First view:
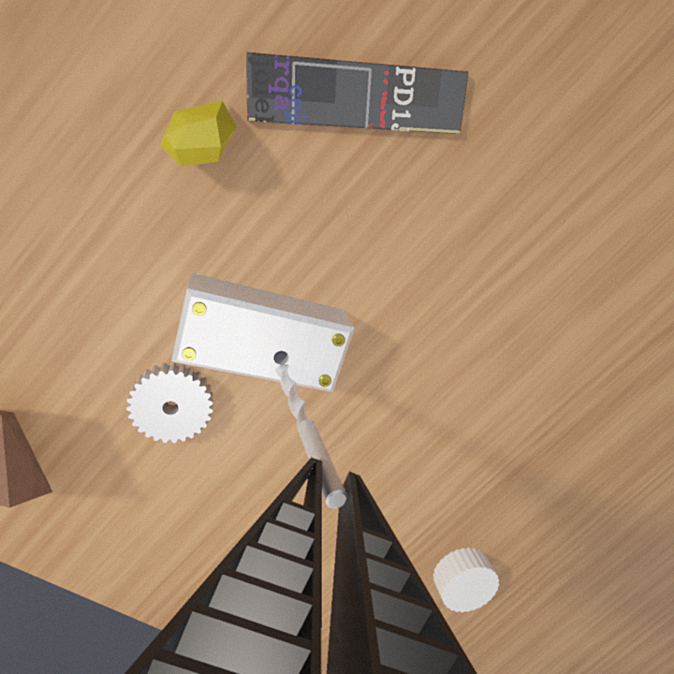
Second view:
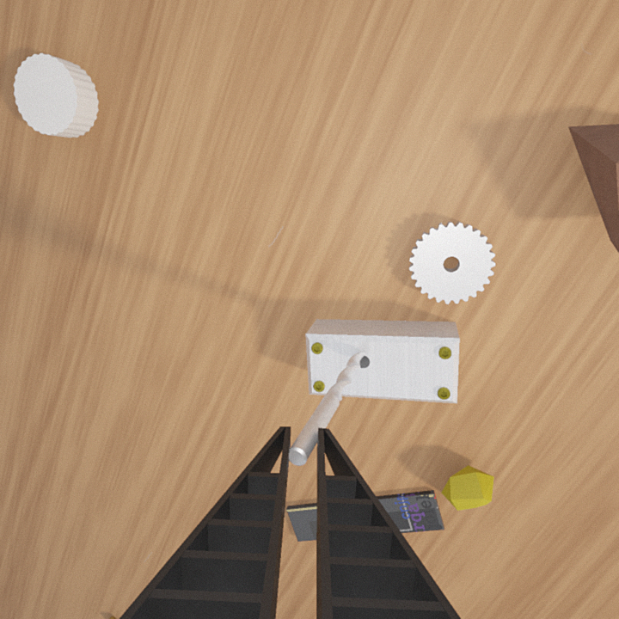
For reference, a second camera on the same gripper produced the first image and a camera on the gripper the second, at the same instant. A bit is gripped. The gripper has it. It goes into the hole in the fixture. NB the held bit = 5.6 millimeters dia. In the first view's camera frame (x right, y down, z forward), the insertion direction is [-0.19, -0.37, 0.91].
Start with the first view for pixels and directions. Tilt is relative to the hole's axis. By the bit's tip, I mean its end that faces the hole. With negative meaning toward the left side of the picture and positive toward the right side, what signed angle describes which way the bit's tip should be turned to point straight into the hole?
+5°
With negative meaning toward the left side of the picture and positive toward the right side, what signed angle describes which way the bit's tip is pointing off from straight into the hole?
-5°
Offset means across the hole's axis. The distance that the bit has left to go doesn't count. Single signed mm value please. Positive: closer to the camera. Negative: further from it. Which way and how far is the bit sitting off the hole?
-3.5
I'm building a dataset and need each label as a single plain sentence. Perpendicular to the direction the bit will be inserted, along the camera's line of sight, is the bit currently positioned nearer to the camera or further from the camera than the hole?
It is positioned further from the camera.
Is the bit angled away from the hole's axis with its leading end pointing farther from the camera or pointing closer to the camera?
closer
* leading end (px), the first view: (282, 367)
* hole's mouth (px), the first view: (281, 357)
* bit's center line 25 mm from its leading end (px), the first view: (295, 400)
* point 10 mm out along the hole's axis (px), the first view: (283, 369)
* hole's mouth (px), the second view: (362, 361)
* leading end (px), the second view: (359, 355)
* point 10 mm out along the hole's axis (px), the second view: (359, 371)
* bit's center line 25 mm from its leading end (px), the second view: (344, 380)
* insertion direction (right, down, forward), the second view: [0.24, -0.27, 0.93]
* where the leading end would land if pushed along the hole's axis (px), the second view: (359, 354)
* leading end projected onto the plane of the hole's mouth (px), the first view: (281, 366)
